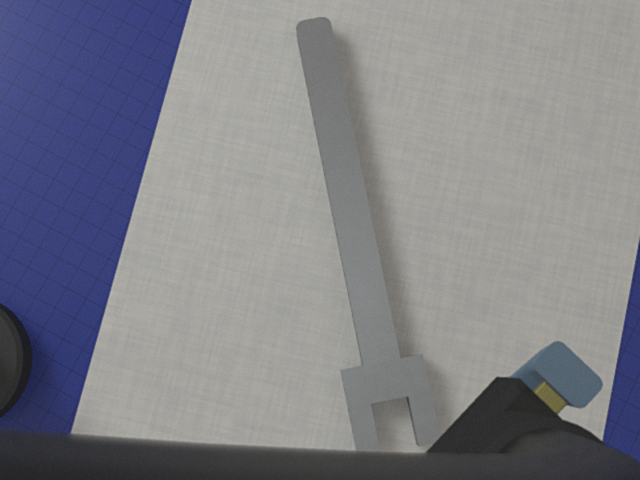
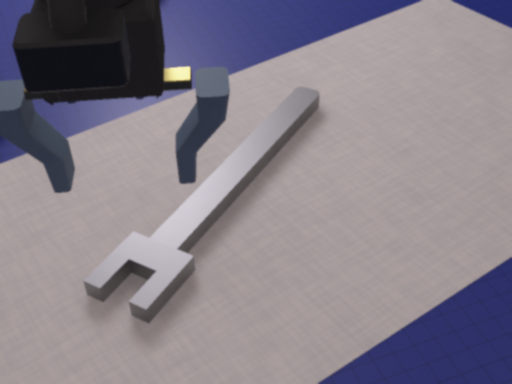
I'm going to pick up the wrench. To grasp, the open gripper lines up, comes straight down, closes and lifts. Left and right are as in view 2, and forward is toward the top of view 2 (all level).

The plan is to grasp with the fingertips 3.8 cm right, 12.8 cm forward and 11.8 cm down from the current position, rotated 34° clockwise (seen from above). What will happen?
It's held firmly, and lifts cleanly.
